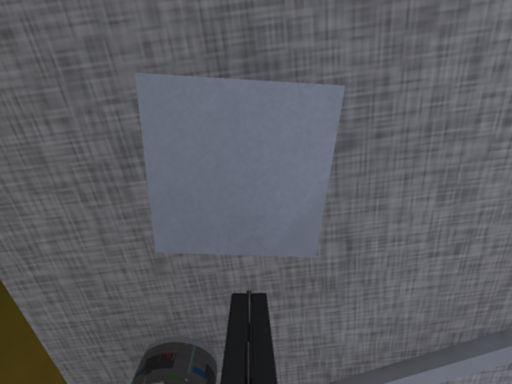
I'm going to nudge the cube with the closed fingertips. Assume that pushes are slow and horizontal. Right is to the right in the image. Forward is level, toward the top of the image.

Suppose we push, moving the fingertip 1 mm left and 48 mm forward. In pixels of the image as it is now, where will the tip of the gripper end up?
[245, 211]

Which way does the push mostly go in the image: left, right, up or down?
up

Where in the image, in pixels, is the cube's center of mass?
[241, 157]

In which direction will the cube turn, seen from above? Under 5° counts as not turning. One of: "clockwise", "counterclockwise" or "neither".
neither

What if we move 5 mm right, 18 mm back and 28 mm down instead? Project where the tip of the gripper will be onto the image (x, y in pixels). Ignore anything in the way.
[258, 289]

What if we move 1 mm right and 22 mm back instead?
[250, 336]

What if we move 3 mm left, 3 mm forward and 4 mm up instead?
[242, 306]

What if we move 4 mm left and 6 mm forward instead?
[240, 293]
